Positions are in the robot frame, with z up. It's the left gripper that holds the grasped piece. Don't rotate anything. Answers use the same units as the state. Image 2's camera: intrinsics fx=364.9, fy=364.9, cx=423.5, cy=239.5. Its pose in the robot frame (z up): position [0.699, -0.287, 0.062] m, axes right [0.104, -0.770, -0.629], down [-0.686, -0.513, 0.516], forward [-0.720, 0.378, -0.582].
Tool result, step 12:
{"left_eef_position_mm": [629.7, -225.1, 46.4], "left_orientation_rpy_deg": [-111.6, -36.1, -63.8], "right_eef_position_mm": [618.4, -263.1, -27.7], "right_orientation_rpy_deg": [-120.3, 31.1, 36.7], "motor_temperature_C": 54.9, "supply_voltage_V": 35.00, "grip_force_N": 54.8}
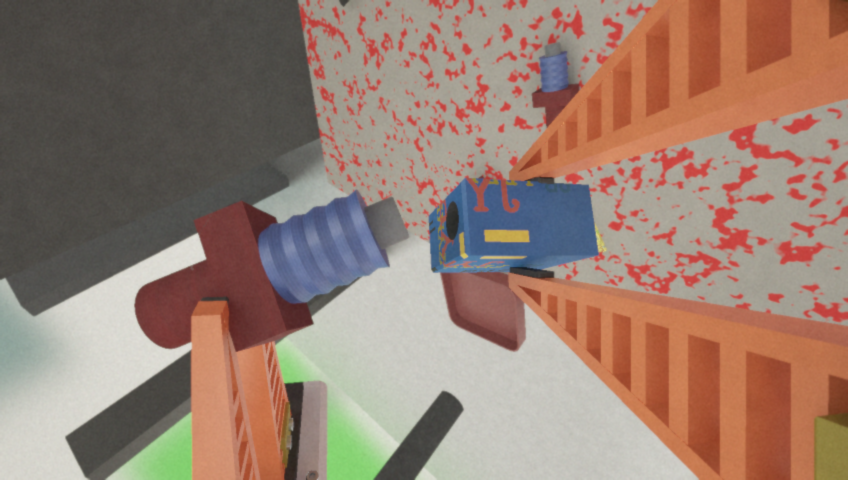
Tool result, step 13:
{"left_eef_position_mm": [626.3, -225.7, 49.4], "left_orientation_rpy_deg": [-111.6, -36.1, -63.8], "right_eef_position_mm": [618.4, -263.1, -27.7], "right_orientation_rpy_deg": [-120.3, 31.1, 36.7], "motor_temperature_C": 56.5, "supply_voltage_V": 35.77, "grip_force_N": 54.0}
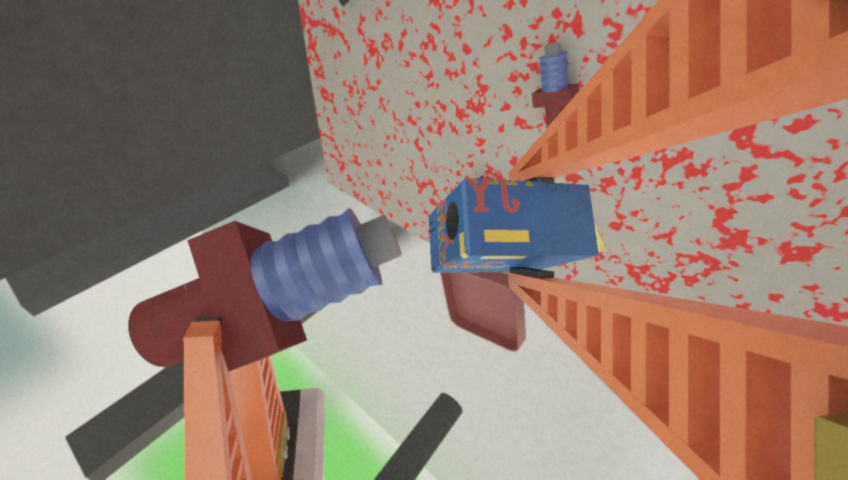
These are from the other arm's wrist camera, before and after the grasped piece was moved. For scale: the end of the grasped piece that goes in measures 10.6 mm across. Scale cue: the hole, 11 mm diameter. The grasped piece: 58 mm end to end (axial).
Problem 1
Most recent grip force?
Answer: 54.0 N
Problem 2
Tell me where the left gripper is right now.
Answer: [626.3, -225.7, 49.4]
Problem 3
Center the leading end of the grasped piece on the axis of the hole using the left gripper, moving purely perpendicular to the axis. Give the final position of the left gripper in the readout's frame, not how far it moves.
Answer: [620.2, -216.4, 42.0]
